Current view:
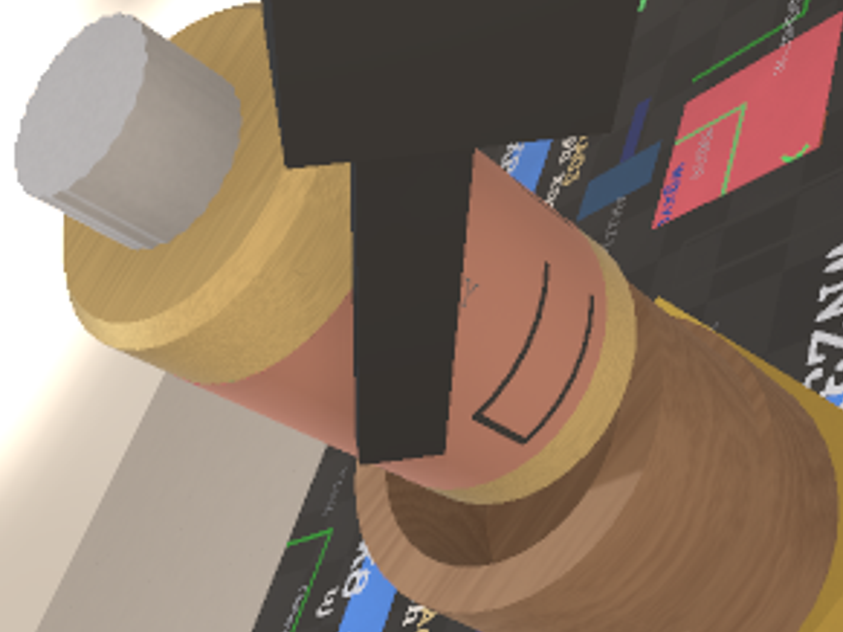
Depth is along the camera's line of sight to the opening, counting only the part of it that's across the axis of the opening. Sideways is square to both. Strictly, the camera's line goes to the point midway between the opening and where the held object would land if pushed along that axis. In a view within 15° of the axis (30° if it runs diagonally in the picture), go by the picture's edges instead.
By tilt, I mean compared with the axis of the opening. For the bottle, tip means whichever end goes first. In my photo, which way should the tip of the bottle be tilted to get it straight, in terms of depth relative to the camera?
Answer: Toward the camera

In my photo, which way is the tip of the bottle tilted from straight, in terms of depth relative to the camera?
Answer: Away from the camera

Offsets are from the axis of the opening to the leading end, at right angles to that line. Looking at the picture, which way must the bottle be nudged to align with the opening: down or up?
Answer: Down

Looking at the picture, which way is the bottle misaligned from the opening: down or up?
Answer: Up

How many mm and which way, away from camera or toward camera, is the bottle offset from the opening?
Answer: 1.8 mm toward the camera.

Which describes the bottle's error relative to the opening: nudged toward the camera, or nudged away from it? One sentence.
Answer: It's nudged toward the camera.

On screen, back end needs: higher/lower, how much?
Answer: Higher, 2°

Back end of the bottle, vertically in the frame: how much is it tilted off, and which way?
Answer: 2°, down

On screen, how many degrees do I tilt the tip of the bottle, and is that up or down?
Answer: 2°, down
